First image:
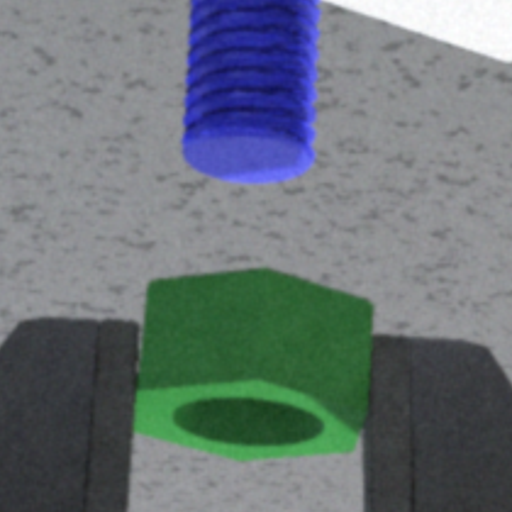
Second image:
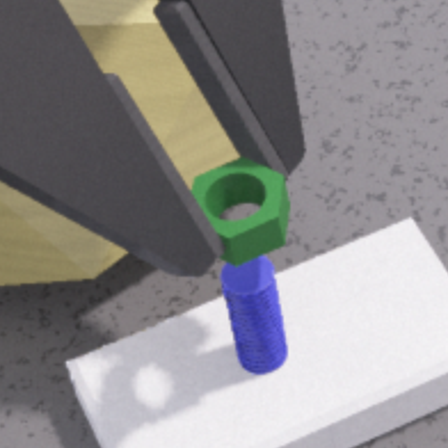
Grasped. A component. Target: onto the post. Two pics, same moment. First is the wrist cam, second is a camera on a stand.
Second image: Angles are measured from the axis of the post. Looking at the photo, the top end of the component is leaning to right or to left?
left
